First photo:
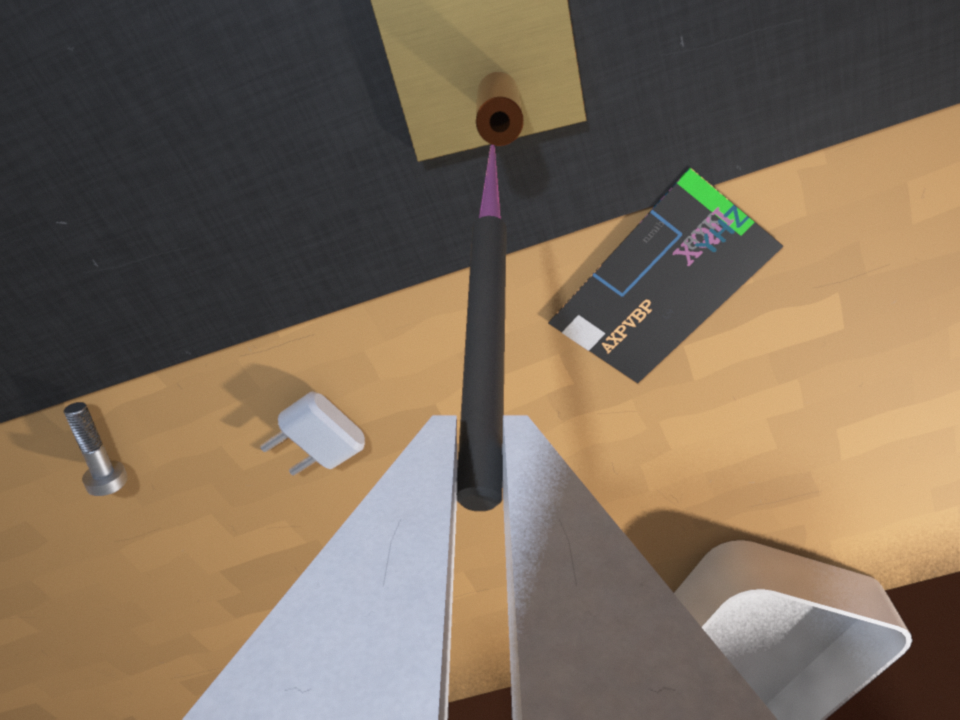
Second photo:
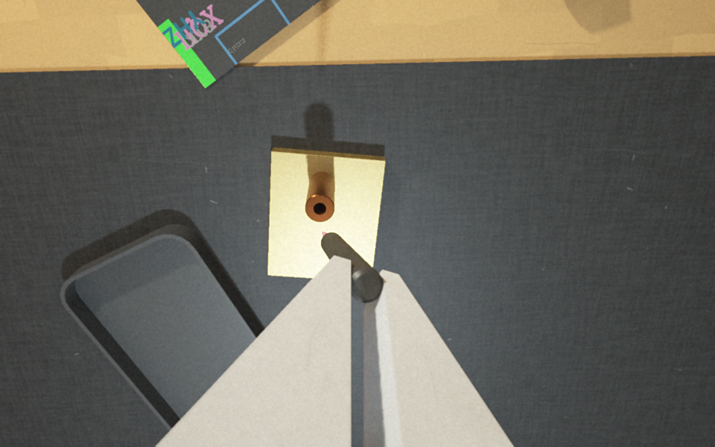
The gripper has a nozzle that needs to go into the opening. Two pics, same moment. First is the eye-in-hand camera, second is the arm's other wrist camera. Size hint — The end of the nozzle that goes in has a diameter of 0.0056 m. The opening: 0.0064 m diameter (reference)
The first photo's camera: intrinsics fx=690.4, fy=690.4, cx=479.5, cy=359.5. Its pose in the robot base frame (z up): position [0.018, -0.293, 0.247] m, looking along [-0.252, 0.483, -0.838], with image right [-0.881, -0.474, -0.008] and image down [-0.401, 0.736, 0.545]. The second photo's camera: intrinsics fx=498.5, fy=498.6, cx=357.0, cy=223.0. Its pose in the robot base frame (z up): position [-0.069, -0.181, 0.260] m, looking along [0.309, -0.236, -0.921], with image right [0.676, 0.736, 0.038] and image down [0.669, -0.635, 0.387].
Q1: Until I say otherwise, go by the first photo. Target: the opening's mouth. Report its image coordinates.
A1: [499, 121]
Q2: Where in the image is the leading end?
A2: [492, 146]
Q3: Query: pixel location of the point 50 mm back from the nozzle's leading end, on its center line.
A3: [487, 275]
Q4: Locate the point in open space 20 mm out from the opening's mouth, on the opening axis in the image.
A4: [500, 140]
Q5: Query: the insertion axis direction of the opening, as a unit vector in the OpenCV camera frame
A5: [0.01, -0.55, 0.84]
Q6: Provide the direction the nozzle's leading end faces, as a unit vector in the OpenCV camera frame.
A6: [0.03, -0.78, 0.62]
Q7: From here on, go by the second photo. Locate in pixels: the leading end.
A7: [322, 232]
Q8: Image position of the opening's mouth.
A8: [319, 208]
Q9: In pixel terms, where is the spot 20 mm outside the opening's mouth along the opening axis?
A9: [318, 224]
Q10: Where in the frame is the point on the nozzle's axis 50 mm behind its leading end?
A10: [336, 249]
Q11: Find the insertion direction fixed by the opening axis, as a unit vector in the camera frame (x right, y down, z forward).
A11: [-0.04, -0.39, 0.92]
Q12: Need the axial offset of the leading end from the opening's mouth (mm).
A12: 26.8 mm
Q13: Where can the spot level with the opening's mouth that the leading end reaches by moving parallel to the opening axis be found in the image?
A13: [324, 210]
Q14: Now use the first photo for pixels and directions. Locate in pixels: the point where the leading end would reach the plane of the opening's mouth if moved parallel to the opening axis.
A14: [491, 121]
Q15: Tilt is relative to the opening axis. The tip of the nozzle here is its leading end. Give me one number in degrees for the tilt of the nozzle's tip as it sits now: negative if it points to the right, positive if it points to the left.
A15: -2°
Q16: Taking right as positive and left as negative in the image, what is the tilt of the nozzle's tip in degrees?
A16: 2°
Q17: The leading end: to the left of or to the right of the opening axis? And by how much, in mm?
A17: Left, 2.4 mm
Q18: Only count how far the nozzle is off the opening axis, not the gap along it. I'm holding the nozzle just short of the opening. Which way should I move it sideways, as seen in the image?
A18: Right.
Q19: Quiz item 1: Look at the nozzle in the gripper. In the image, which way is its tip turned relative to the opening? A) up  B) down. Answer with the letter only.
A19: A
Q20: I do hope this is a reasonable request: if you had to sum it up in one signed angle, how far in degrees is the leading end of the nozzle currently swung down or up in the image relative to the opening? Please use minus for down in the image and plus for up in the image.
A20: +18°
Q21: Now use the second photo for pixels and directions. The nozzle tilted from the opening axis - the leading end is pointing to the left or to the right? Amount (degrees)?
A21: Left, 6°
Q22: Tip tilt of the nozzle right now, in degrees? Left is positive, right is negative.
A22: +6°
